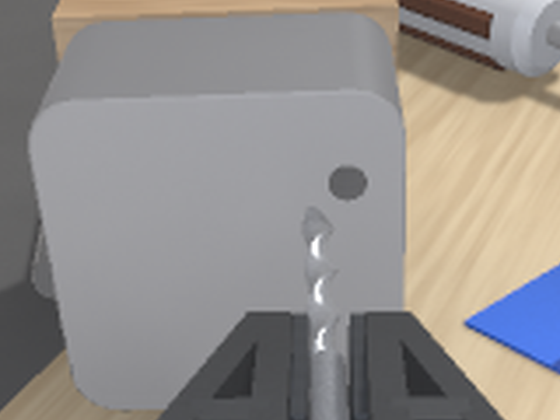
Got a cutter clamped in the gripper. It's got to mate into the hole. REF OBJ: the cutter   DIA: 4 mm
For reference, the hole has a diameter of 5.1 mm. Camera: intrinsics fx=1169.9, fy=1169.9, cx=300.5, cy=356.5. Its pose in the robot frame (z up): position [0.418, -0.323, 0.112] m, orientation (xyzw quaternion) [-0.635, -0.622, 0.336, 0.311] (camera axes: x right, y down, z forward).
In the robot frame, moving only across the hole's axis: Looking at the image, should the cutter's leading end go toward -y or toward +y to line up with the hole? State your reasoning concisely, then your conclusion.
Move to the right ≈ 4.0 mm, along [0.00, 1.00, 0.02]
Move away from the viewer ≈ -2.6 mm, along [0.00, 0.02, -1.00]
y: 4.0 × 1.0 + -2.6 × 0.02 = 3.9 mm
Answer: +y
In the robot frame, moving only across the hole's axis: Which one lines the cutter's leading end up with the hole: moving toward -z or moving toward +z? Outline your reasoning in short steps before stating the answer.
Move to the right ≈ 4.0 mm, along [0.00, 1.00, 0.02]
Move away from the viewer ≈ -2.6 mm, along [0.00, 0.02, -1.00]
z: 4.0 × 0.02 + -2.6 × -1.0 = 2.7 mm
Answer: +z
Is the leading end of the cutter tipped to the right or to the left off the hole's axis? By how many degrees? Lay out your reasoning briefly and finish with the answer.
Leading end at (318, 217)
30 mm back along its center line: (325, 350)
If it were straight, that would be at (321, 351)
The difference has a component of 4.7 px to the right
At about 9.24 px/mm, that's 4.7 / 9.24 = 0.5 mm
Its tail end leans asin(0.5 / 30) = 1° that way, so its leading end points to the left
Answer: Left, 1°
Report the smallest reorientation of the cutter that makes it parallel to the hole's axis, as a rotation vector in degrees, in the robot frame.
[0, 0, -1]
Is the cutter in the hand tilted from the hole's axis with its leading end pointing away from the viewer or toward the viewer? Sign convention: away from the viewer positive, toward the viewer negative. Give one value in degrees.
0
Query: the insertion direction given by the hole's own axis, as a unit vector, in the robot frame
[-1.00, 0.00, 0.00]
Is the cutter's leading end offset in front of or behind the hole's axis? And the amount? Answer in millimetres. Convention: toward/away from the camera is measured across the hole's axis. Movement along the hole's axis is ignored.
Behind, 2.6 mm
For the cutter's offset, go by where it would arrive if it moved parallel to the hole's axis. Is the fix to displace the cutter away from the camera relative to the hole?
No
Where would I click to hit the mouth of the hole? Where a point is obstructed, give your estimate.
(347, 183)
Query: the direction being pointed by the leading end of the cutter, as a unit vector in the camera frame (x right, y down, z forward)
[-0.02, -0.58, 0.82]
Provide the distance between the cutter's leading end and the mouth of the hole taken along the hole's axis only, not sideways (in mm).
4.2 mm
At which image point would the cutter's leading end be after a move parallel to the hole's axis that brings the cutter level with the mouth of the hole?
(317, 202)
